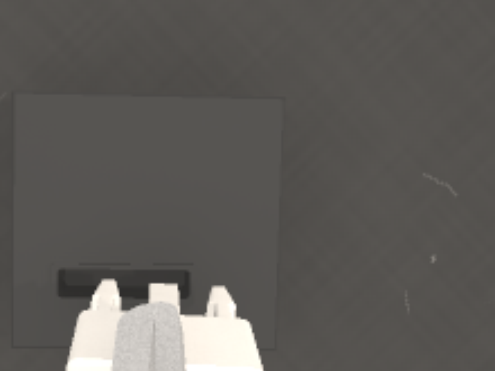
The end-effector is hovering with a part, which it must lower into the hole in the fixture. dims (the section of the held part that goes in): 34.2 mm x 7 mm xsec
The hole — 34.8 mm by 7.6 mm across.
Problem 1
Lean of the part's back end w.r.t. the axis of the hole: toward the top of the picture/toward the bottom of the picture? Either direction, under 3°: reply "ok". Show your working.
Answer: Leading end at [162, 295]
10 mm back along its center line: [163, 314]
If it were straight, that would be at [164, 303]
The difference has a component of 11.1 px toward the bottom of the picture
At about 4.2 px/mm, that's 11.1 / 4.2 = 2.6 mm
Its back end leans asin(2.6 / 10) = 15° that way, so its leading end points toward the top of the picture
Answer: down
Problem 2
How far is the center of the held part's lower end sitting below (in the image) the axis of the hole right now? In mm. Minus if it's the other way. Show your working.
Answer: Leading end at [162, 295], hole at [123, 283]
Gap along the axis ≈ 8.1 mm
Pushed straight in, it lands at [161, 290]
Its miss has a component of 6.3 px toward the bottom of the picture
Scale that way ≈ 3.77 px/mm
Offset = 6.3 / 3.77 = 1.7 mm
Answer: +1.7
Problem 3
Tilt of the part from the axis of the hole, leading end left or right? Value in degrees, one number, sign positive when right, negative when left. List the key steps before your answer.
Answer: Leading end at [162, 295]
10 mm back along its center line: [163, 314]
If it were straight, that would be at [164, 303]
The difference has a component of 1.3 px left
At about 4.25 px/mm, that's 1.3 / 4.25 = 0.3 mm
Its back end leans asin(0.3 / 10) = 2° that way, so its leading end points right
Answer: +2
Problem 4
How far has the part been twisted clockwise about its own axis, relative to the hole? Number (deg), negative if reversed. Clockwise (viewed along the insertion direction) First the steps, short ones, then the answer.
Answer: Across its leading end, its midline runs from [101, 291] to [224, 299]
Matched to the hole, that would run from [101, 294] to [224, 297]
So it's rolled about 2° clockwise
Answer: +2
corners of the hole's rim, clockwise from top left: [57, 268], [190, 270], [189, 299], [56, 297]
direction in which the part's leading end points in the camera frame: [0.00, -0.34, 0.94]
